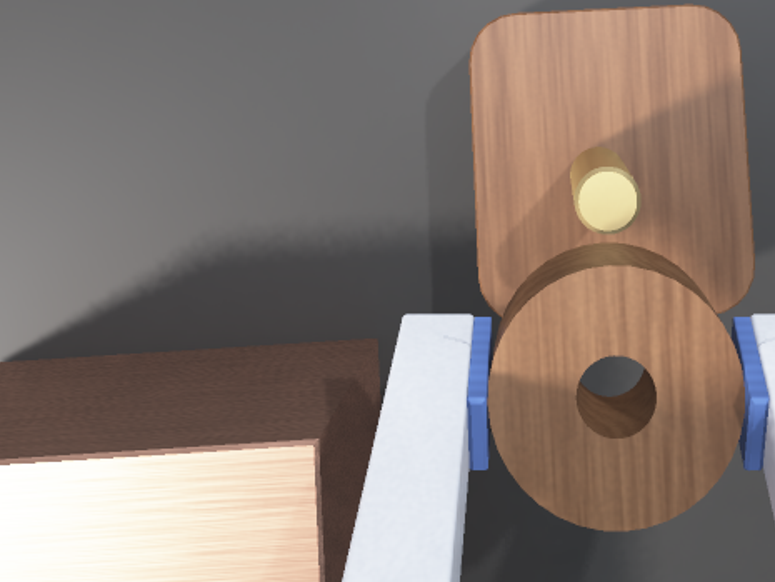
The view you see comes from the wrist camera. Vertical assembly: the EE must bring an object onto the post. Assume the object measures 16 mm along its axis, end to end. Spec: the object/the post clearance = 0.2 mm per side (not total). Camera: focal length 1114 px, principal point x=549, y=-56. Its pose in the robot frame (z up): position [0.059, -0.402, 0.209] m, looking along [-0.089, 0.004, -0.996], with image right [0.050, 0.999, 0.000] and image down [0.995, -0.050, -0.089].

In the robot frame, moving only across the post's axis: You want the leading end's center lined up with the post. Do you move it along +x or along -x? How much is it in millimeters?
-x, 20 mm
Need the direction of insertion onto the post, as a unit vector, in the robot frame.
[0.00, 0.00, -1.00]
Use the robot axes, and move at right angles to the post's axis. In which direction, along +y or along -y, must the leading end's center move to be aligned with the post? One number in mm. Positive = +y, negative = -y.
1
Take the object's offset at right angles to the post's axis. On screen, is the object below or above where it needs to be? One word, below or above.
below
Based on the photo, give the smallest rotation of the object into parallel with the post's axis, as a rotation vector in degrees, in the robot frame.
[0, 0, 0]
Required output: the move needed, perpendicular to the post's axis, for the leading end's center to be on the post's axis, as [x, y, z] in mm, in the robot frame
[-20.5, 1.0, 0.0]
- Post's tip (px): x=607, y=201
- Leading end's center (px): x=609, y=359
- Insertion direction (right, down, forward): [0.00, 0.09, 1.00]
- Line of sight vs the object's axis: 16°
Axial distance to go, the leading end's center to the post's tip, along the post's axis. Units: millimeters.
Unclear when looking along the axis: probably 0 to 12 mm. A look from the side would help.
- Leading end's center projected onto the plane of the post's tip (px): x=608, y=355
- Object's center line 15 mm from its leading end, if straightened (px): x=615, y=394
